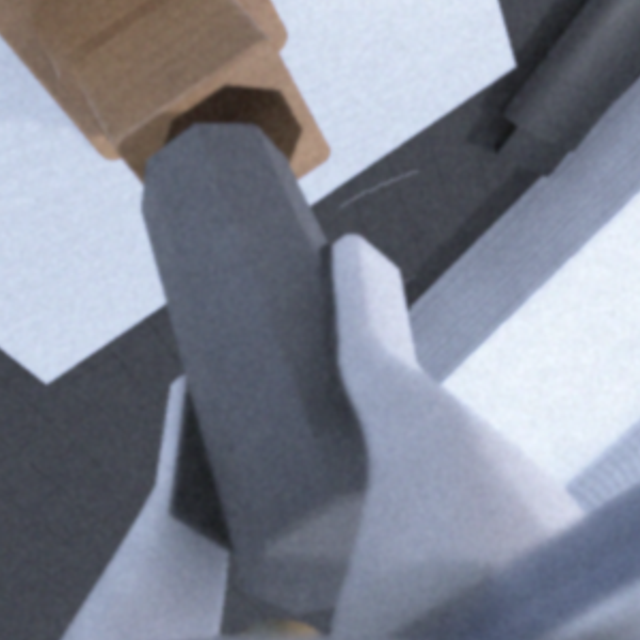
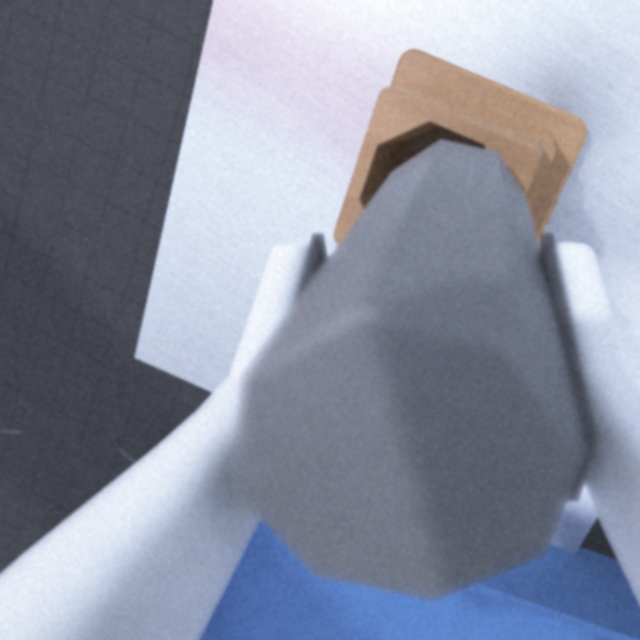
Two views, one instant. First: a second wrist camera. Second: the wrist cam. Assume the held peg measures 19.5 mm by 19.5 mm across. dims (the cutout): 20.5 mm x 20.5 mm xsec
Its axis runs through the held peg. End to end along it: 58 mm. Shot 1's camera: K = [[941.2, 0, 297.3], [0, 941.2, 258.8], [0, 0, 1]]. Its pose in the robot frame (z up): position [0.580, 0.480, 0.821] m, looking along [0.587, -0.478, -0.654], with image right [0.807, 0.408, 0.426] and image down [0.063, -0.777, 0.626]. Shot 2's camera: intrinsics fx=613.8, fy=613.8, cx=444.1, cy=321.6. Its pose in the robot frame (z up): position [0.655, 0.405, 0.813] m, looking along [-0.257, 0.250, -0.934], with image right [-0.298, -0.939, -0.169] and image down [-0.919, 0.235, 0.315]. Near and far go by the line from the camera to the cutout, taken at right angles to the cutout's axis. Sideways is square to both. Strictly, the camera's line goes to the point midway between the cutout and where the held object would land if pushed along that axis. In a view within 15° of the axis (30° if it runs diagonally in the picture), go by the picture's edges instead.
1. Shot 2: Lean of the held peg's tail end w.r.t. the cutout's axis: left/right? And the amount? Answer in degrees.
Right, 6 degrees
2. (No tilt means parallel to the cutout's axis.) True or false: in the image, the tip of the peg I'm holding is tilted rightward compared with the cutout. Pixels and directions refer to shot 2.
False
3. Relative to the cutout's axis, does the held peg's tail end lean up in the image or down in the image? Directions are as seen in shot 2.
Down
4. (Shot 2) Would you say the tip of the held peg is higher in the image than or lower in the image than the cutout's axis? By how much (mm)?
Lower, 2 mm
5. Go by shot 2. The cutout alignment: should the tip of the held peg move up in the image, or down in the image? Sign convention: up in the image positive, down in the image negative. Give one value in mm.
2
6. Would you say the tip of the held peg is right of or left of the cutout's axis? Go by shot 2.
Right
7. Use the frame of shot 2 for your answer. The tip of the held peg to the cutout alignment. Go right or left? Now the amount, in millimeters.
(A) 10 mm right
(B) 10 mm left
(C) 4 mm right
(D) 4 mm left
D
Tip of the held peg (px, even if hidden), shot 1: (213, 182)
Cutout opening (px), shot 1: (230, 151)
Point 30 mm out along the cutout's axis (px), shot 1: (327, 291)
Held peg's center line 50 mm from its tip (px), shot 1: (326, 483)
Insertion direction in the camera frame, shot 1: [-0.43, -0.63, 0.65]
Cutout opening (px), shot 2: (431, 199)
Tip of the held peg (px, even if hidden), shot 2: (454, 213)
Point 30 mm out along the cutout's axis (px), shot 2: (375, 237)
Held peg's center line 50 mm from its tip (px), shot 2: (416, 399)
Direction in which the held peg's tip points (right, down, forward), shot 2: [0.07, -0.42, 0.91]
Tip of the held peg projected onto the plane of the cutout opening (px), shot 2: (457, 210)
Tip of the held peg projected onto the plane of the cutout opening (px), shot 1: (205, 169)
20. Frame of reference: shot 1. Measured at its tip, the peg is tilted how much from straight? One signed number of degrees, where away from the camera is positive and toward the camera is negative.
+3°
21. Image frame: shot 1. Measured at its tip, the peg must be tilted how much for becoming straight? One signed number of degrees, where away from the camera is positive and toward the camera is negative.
-3°
